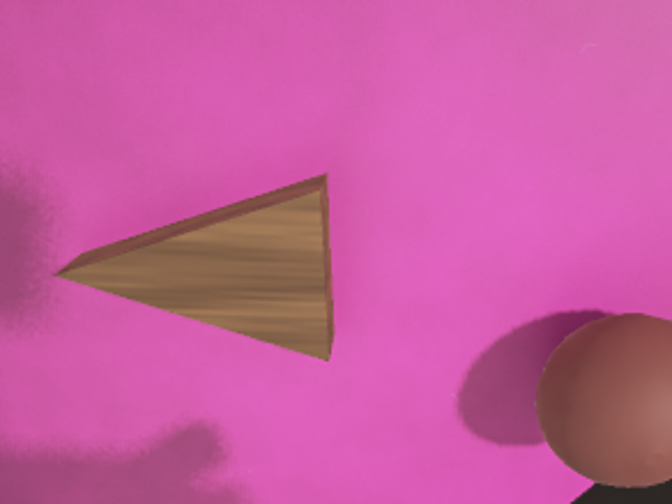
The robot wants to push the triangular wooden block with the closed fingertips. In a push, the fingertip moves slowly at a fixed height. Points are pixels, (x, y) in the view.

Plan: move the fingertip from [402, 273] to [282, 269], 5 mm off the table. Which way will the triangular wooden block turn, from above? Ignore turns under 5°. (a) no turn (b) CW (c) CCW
a
